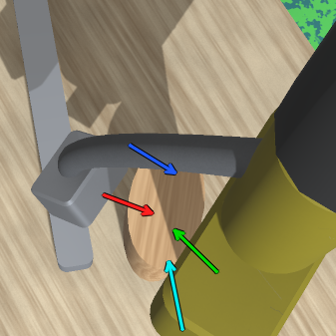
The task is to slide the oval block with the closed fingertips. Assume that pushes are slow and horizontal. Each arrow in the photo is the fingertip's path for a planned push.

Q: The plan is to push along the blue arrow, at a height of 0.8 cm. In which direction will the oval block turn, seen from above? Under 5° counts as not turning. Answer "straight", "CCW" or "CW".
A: CW
